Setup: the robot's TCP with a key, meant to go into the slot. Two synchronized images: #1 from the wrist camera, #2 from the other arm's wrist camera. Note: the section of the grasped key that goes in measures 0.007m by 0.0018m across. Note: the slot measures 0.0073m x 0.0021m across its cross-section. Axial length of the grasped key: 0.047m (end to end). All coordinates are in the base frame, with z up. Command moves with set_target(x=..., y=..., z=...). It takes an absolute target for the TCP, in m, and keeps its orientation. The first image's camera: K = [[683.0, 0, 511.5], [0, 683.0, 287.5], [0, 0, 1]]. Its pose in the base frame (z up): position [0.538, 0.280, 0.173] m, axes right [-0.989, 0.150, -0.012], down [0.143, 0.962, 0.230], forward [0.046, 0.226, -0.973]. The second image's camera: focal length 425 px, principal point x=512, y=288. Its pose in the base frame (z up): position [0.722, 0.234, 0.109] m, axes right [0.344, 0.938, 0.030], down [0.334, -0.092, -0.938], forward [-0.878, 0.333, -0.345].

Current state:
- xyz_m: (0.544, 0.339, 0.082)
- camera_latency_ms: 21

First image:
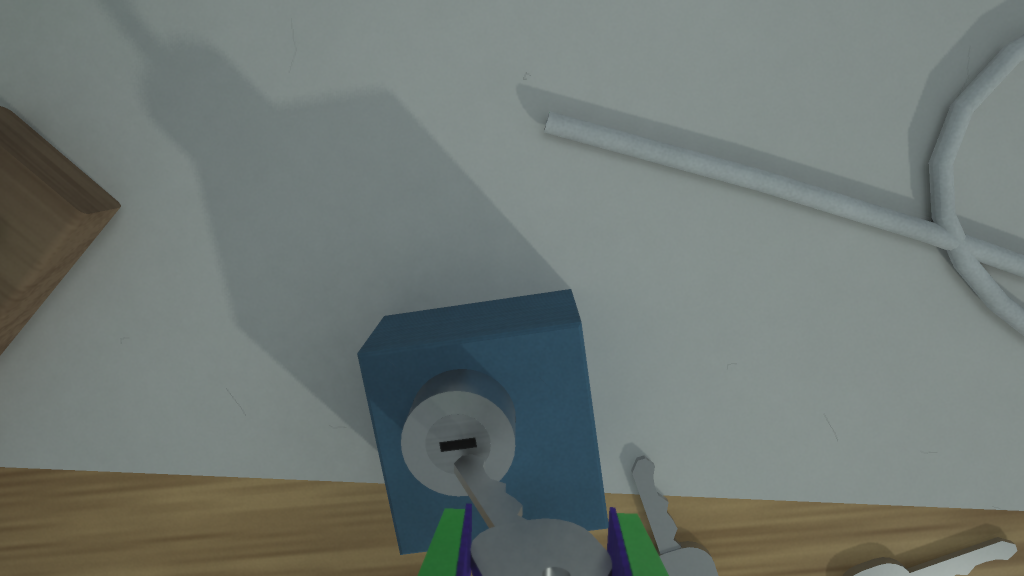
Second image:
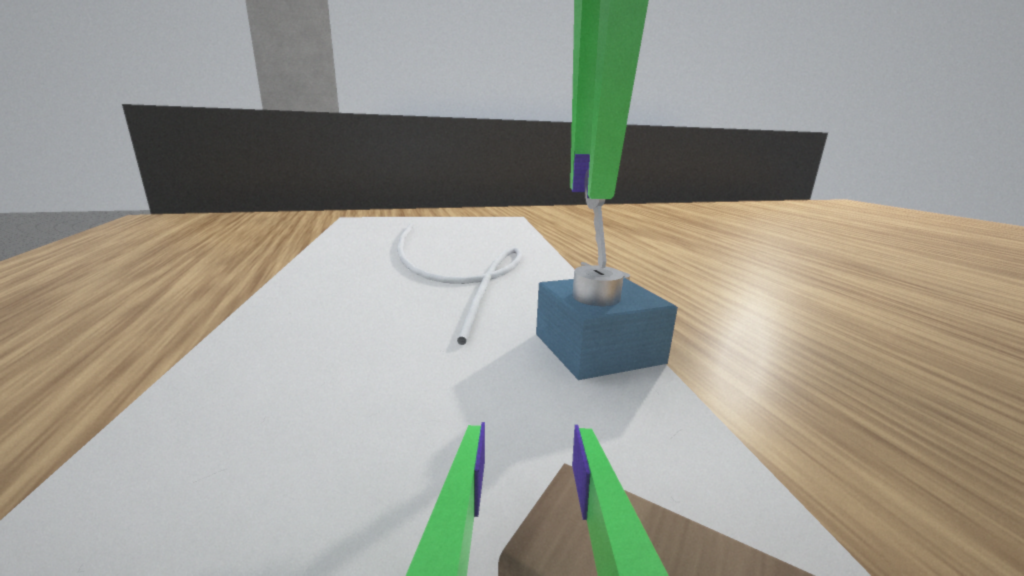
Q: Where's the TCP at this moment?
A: (0.544, 0.339, 0.082)
